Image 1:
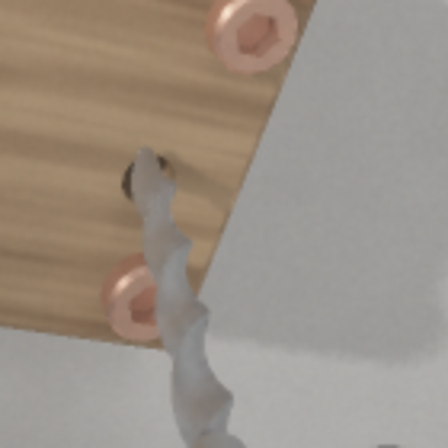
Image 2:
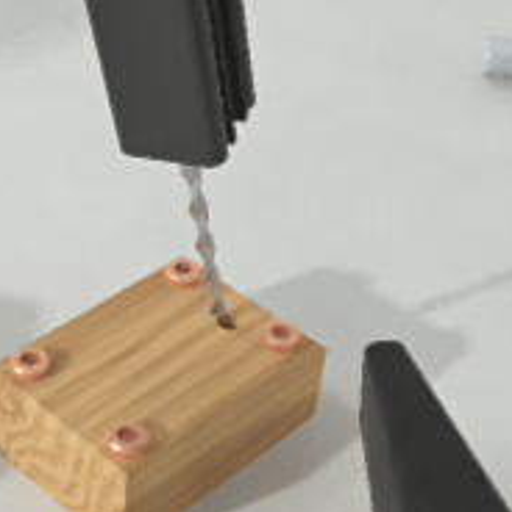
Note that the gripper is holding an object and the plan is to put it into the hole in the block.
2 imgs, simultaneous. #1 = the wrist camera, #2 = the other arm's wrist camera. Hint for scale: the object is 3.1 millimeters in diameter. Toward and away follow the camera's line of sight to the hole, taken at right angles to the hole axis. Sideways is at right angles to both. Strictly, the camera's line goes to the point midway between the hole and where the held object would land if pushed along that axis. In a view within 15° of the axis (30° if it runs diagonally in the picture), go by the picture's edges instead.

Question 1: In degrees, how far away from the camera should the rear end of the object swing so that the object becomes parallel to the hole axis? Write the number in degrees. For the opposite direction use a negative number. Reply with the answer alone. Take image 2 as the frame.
+11

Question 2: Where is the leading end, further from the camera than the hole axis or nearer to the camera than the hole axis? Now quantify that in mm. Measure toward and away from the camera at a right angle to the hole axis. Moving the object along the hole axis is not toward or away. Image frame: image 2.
0 mm

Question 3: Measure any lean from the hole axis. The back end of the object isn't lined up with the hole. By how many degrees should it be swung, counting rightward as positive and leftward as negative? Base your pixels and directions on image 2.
+11°

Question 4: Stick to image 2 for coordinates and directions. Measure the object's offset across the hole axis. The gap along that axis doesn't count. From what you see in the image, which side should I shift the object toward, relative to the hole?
The right

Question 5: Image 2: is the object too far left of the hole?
yes
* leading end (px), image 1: (149, 166)
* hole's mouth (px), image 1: (148, 180)
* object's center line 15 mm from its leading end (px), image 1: (174, 277)
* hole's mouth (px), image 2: (228, 322)
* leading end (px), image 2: (217, 313)
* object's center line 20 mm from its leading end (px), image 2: (201, 228)
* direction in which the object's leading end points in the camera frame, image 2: [0.19, 0.64, 0.74]
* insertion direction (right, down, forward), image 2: [-0.03, 0.76, 0.65]
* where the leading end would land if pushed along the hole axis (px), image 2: (216, 319)
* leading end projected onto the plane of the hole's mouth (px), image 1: (143, 156)
